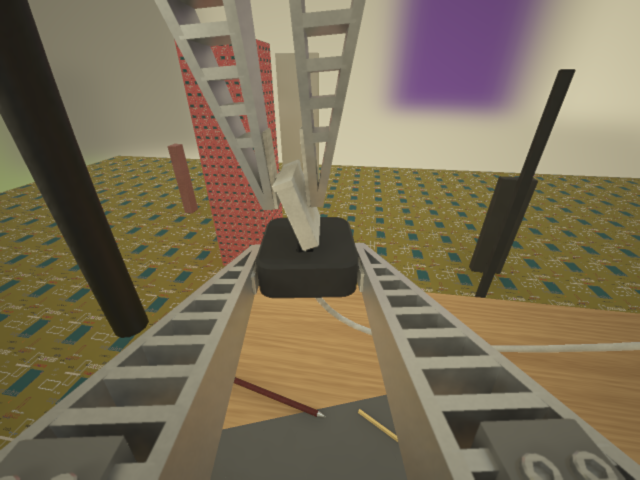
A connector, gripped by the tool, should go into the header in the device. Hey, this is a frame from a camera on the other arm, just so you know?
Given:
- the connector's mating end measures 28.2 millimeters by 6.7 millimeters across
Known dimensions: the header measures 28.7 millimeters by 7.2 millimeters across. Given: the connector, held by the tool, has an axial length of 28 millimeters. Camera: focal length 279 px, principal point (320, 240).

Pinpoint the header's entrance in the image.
(305, 235)
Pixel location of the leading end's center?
(312, 231)
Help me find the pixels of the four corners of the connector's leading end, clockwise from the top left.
(307, 220), (320, 215), (319, 246), (302, 251)
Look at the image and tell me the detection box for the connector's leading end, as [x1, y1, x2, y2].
[302, 215, 320, 251]
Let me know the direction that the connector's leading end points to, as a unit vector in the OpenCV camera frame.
[0.34, 0.82, 0.46]
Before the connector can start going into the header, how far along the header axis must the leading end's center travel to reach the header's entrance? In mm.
5.5 mm
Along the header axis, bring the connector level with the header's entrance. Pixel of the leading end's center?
(312, 242)
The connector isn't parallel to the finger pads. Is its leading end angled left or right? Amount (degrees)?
Right, 16°
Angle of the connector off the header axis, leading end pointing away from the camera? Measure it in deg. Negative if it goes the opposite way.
-1
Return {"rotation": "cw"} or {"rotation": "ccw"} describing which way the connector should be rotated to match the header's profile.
{"rotation": "ccw"}
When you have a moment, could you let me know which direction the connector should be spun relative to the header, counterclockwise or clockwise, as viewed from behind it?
Counterclockwise
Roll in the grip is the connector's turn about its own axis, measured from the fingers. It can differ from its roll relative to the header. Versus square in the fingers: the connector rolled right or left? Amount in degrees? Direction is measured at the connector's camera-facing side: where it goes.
0°
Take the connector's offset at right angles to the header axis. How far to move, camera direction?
6.6 mm away from the camera.
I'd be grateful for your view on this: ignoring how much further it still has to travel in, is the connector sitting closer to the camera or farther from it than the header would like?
closer
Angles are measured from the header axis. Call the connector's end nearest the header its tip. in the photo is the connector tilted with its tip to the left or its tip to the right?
right
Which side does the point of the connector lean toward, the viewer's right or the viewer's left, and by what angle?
The viewer's right, 20°
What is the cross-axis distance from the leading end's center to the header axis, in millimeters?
7.3 mm
